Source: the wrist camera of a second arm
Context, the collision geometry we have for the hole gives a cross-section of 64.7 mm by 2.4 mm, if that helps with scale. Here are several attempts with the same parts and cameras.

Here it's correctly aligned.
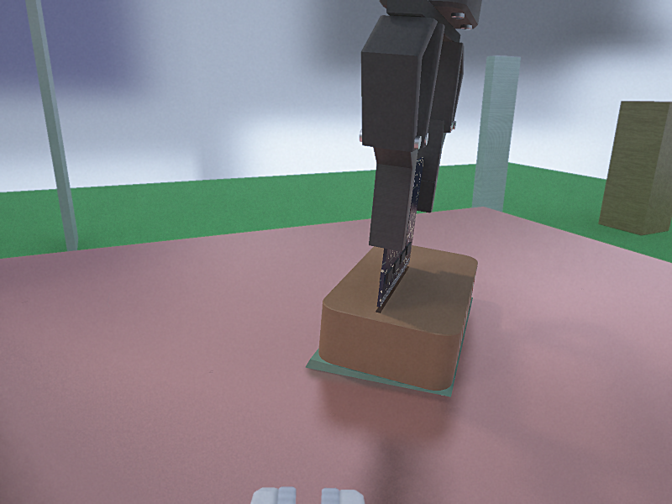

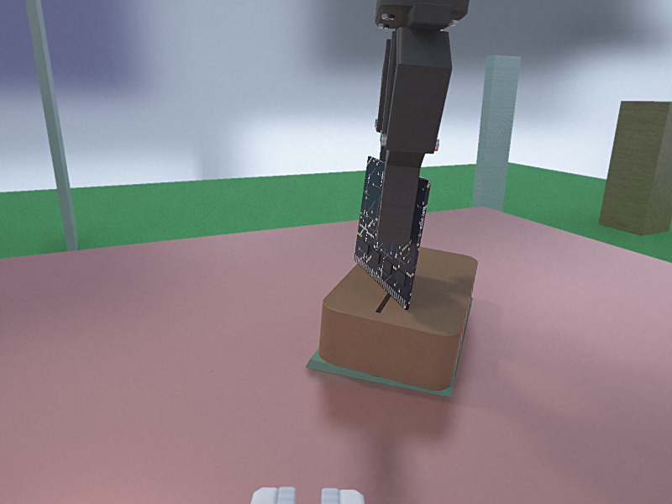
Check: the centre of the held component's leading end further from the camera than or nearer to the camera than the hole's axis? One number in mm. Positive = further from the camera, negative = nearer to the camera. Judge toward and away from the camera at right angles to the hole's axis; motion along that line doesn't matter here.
1.8

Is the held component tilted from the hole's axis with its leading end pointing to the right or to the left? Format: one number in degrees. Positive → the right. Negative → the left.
-2
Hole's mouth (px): (394, 286)
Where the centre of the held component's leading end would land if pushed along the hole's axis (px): (377, 283)
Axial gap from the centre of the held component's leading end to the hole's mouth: 0.4 mm
